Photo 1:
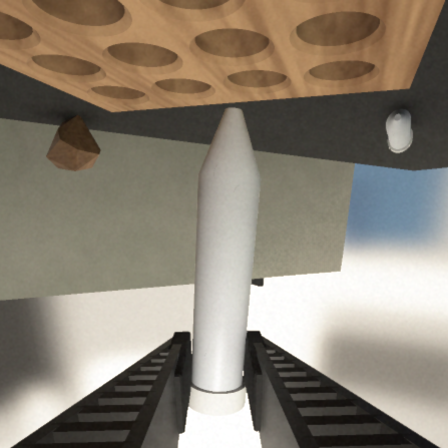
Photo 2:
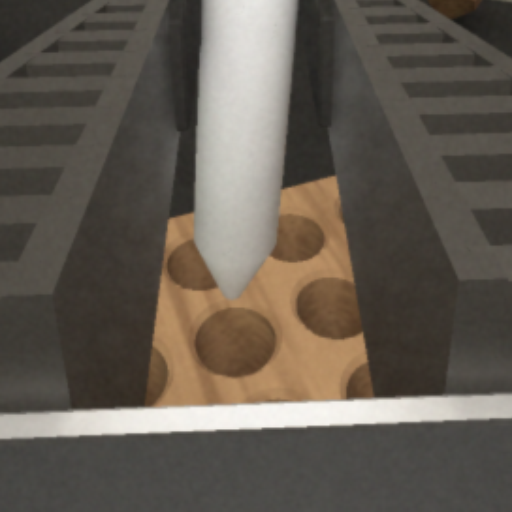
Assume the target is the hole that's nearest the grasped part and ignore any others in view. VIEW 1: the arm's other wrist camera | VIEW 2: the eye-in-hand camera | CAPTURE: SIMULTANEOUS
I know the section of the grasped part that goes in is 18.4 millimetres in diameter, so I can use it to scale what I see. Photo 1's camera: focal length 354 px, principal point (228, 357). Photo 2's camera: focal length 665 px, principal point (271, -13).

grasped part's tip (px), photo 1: (233, 110)
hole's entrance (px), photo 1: (231, 49)
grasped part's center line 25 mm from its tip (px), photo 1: (227, 207)
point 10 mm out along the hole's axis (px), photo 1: (231, 95)
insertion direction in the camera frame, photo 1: [0.02, -0.93, -0.37]
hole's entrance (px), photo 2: (235, 335)
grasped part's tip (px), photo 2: (231, 291)
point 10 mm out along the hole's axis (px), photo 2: (235, 303)
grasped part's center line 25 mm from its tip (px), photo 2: (237, 203)
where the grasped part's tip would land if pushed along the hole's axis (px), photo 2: (232, 334)
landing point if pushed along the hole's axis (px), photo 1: (234, 50)
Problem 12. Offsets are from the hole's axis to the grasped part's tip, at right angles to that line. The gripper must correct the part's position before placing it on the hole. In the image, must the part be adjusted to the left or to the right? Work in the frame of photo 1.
To the left
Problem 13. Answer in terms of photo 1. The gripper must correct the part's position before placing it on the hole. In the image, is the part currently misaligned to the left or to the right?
To the right
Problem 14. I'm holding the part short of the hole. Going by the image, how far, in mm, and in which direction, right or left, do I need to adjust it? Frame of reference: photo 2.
1 mm, right
